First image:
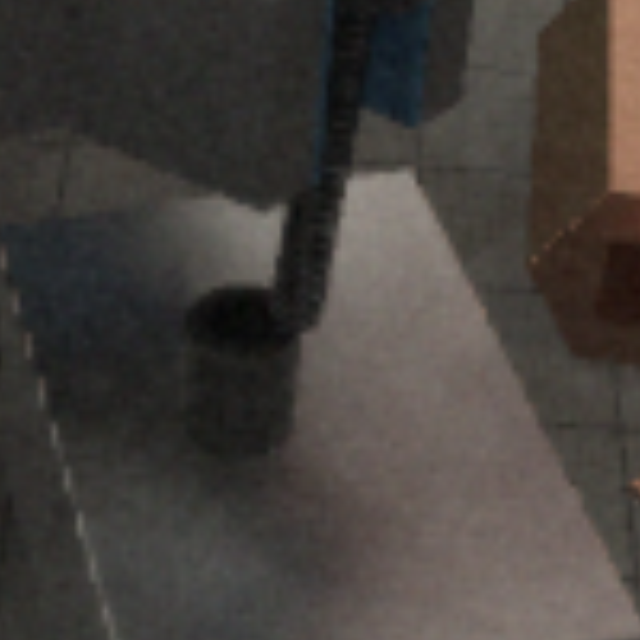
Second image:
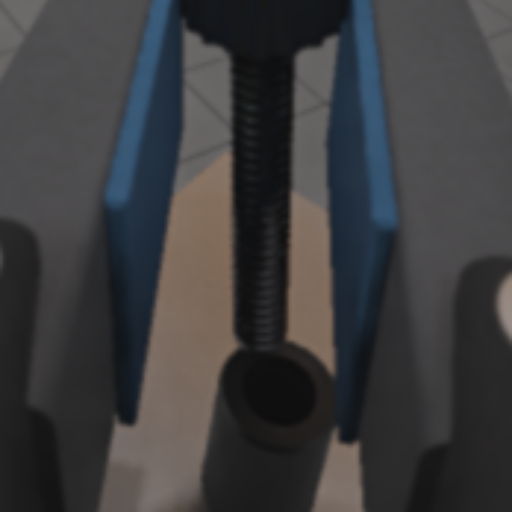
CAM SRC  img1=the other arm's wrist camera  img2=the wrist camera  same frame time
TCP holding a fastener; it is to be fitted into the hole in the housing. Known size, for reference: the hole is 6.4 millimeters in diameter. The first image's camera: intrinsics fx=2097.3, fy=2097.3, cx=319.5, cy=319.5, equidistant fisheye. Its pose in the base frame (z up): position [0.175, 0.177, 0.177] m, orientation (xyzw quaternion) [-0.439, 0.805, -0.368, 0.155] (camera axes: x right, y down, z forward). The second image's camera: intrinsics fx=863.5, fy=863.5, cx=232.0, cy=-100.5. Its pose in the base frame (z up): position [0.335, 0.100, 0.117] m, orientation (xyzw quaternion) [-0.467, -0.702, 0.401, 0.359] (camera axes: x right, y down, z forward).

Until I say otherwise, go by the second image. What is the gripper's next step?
Tilt the fastener's upper end 8 deg right and 2 deg away from the camera, pivoting on its leading end. Move the fastener 2.7 mm right and 3.6 mm toward the camera. Then slide it straight in.
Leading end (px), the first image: (293, 317)
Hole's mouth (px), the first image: (244, 320)
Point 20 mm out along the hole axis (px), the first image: (256, 144)
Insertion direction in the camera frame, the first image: [-0.07, 0.73, 0.68]
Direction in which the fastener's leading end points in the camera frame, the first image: [-0.15, 0.79, 0.59]
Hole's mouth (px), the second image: (279, 389)
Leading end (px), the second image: (259, 332)
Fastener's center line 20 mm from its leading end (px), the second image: (261, 156)
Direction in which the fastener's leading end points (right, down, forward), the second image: [0.01, 0.90, 0.43]
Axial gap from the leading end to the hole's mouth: 1.6 mm
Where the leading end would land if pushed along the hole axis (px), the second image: (257, 344)
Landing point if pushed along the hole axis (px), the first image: (292, 331)

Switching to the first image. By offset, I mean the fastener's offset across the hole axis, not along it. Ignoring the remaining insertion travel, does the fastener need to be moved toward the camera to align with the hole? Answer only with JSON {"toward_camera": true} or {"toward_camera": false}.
{"toward_camera": false}

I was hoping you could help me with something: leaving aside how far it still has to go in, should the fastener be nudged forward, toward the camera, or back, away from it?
back
